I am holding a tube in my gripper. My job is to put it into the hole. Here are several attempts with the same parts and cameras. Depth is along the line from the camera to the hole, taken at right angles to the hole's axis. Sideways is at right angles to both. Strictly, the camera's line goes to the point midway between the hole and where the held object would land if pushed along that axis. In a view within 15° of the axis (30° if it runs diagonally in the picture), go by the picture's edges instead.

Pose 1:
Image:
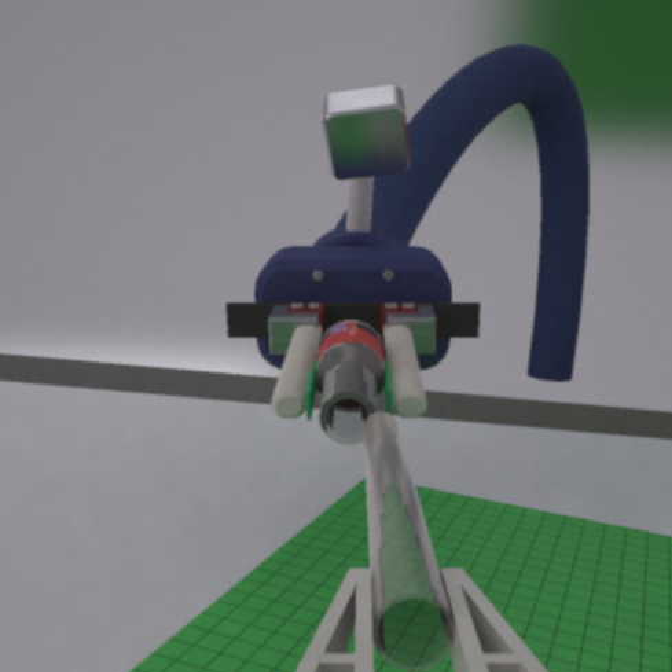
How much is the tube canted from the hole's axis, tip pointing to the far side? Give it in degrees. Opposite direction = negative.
11
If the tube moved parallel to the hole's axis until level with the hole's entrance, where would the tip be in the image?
(380, 419)
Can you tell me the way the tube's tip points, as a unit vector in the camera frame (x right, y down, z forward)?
[-0.01, -0.16, 0.99]
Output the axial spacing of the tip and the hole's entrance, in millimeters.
8 mm

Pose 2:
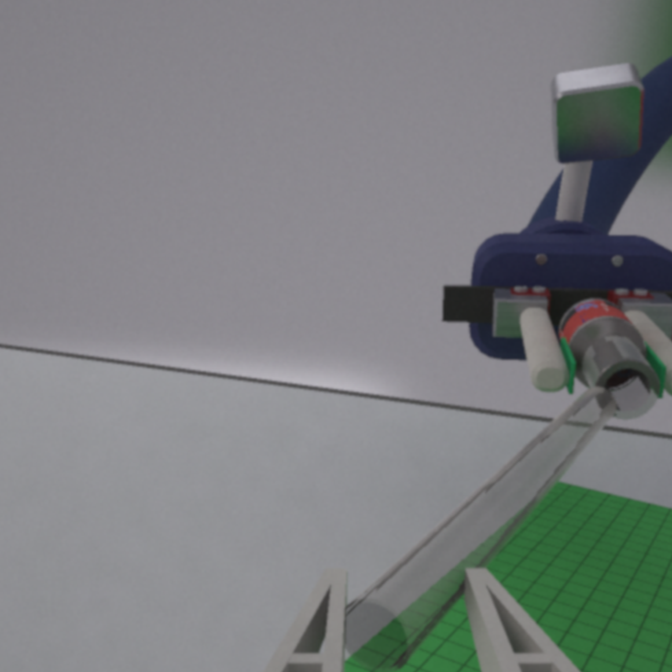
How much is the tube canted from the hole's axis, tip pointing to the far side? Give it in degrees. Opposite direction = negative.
13
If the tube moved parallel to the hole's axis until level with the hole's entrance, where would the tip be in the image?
(594, 397)
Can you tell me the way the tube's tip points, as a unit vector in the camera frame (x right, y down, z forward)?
[0.46, -0.22, 0.86]
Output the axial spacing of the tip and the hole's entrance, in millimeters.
7 mm

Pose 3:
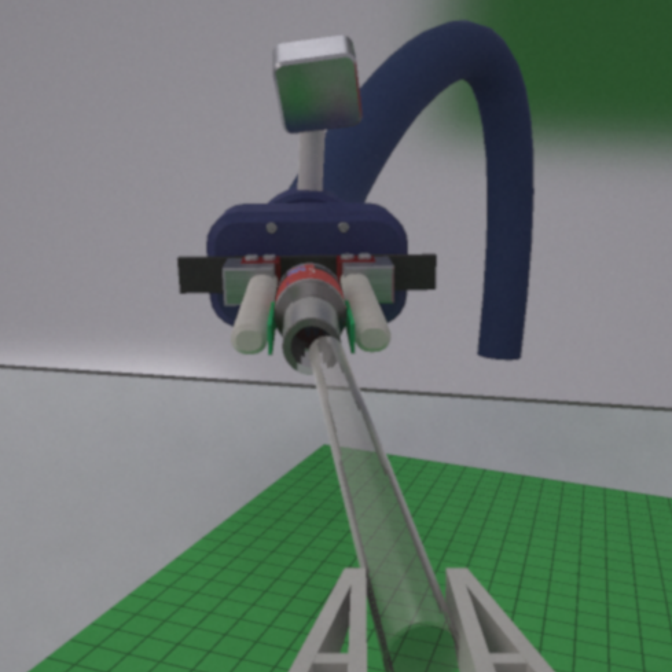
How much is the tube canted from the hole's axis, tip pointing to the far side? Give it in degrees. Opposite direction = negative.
0
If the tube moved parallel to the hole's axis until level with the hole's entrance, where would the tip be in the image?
(325, 346)
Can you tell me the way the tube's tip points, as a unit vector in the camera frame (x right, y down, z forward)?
[-0.13, -0.34, 0.93]
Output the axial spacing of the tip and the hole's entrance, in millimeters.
8 mm

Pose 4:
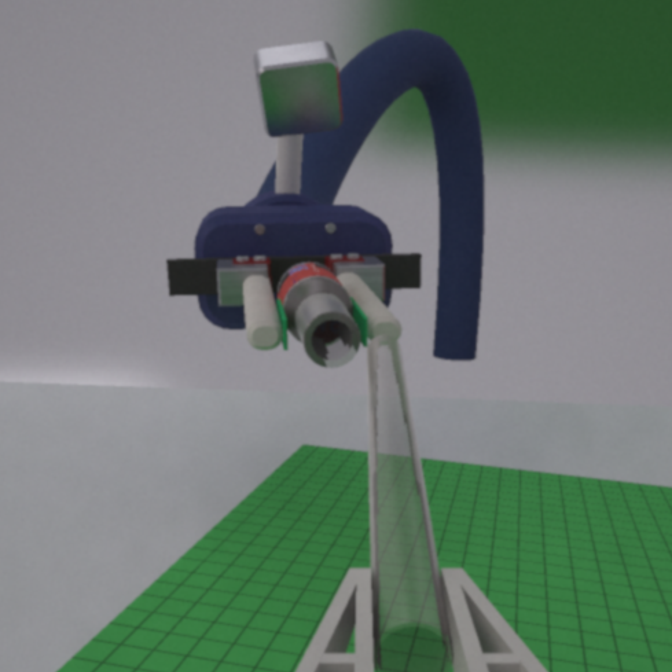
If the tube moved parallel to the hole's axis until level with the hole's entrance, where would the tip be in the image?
(374, 338)
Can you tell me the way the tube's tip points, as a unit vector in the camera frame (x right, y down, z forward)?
[0.00, -0.34, 0.94]
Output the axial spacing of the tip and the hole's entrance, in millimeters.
17 mm

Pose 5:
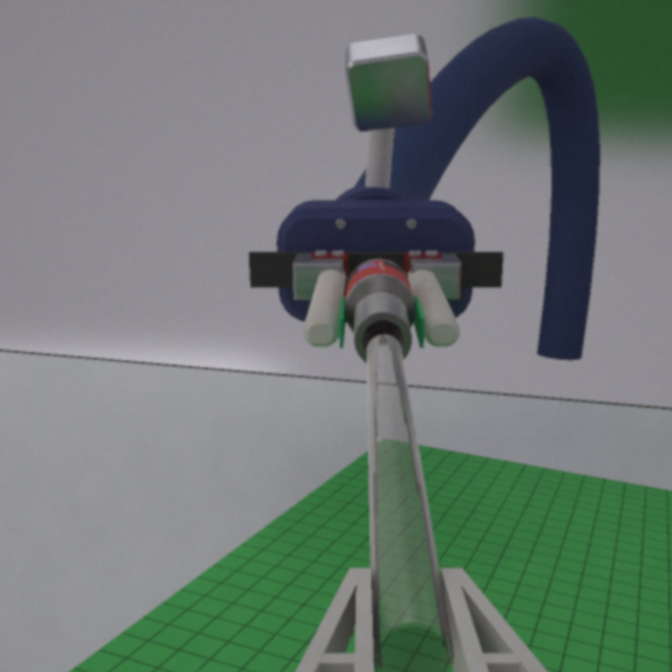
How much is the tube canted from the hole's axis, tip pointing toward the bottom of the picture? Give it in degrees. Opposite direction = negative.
0
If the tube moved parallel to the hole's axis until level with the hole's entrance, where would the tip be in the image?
(383, 340)
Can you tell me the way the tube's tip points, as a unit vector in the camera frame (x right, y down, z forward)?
[0.00, -0.34, 0.94]
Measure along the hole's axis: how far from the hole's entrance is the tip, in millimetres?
Unclear from nearly end-on: roughly 4 to 30 mm. A side view would help.

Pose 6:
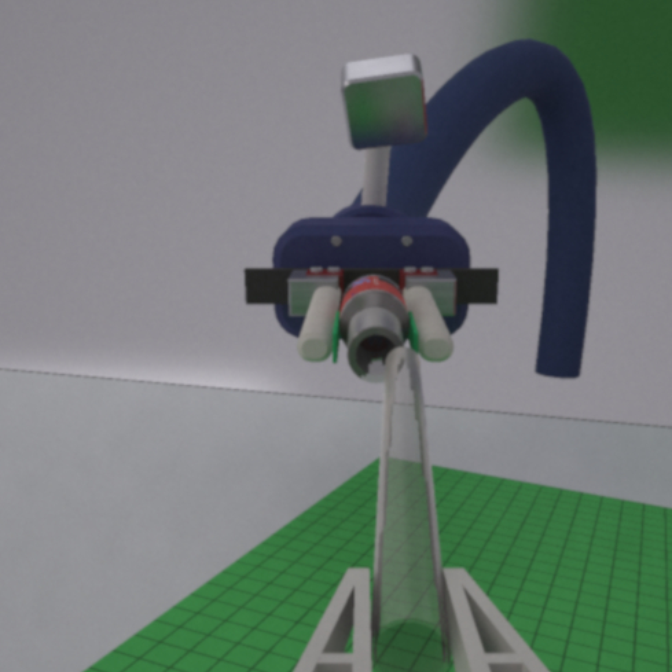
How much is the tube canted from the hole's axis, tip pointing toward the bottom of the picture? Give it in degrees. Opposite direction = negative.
0
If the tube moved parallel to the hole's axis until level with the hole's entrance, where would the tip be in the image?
(401, 354)
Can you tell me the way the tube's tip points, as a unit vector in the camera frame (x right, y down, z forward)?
[0.04, -0.31, 0.95]
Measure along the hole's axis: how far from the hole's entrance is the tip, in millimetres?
Unclear from nearly end-on: roughly 2 to 27 mm. A side view would help.

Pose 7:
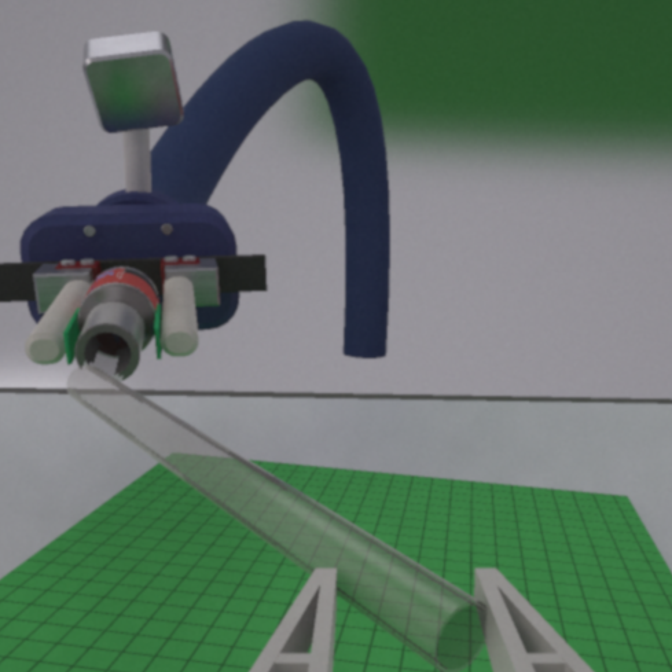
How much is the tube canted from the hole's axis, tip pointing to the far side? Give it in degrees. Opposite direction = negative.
11
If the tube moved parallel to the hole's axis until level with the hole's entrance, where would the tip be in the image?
(94, 362)
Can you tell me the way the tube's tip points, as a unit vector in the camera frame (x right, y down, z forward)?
[-0.61, -0.26, 0.75]
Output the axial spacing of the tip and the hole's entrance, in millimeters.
22 mm

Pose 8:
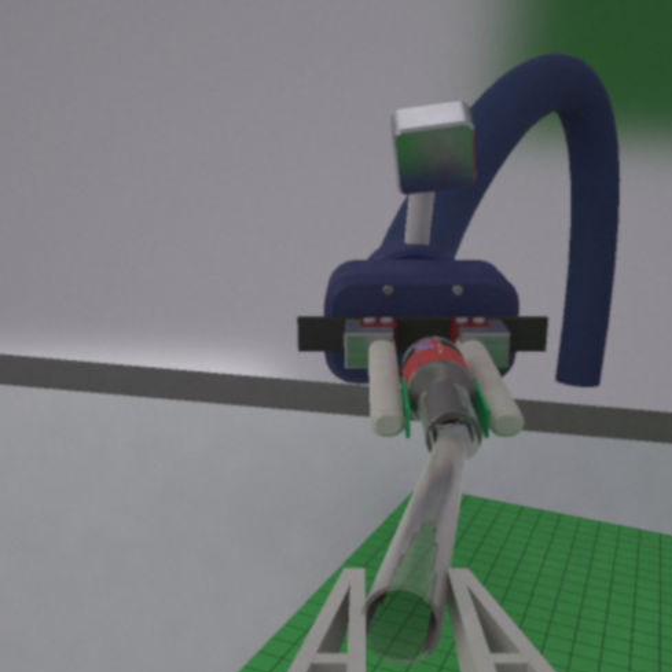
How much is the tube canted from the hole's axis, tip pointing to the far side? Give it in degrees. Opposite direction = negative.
16
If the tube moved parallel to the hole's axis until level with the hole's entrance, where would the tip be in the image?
(446, 435)
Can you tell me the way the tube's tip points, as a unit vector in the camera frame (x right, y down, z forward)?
[0.15, -0.10, 0.98]
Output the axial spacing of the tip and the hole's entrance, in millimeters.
13 mm
